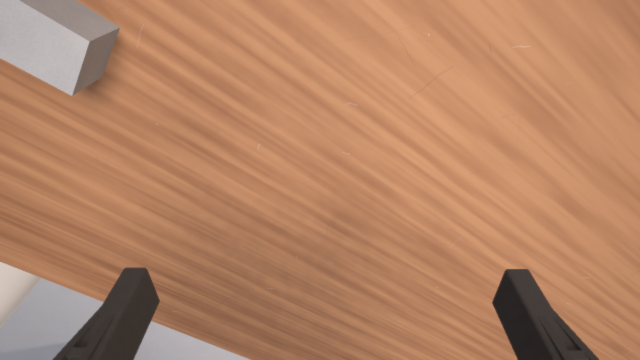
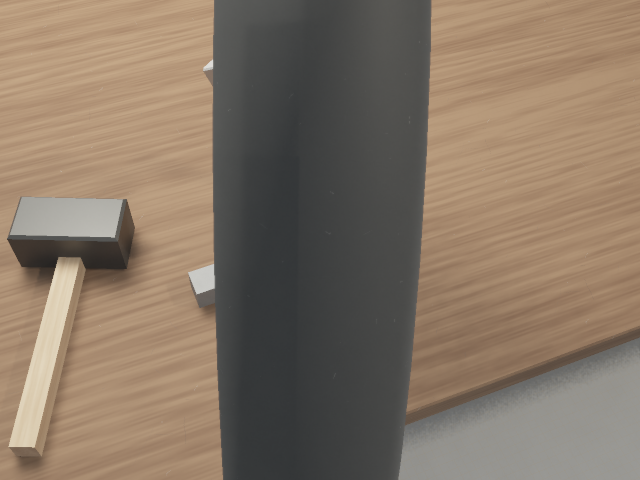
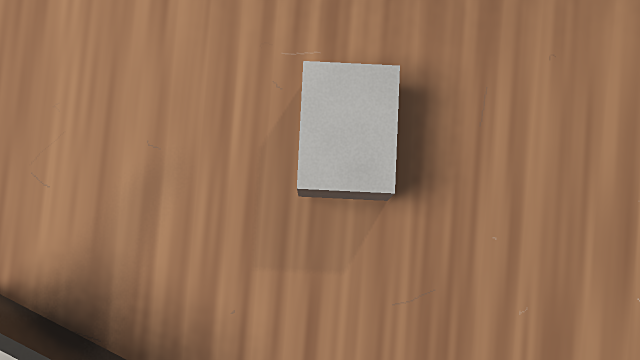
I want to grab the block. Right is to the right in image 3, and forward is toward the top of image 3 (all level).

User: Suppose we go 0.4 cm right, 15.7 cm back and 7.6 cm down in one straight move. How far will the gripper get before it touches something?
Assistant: All the way
